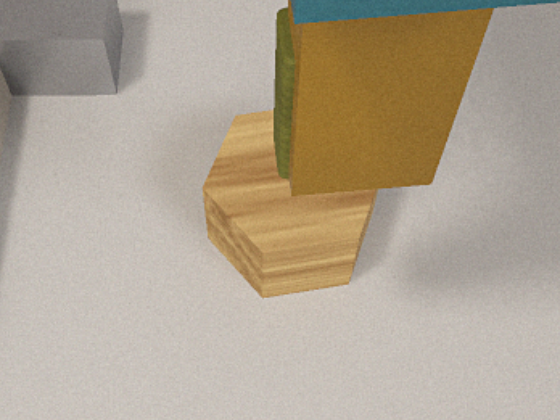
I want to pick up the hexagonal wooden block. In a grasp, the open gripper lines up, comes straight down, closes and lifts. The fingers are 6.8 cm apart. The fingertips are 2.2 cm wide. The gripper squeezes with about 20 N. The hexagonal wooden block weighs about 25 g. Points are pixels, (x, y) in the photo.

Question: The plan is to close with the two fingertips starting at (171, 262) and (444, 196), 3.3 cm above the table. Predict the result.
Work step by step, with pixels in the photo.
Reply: Way in: clear.
Between the pads: nothing. They close 0.4 cm short of it.
Answer: The fingers miss it, and close on air.
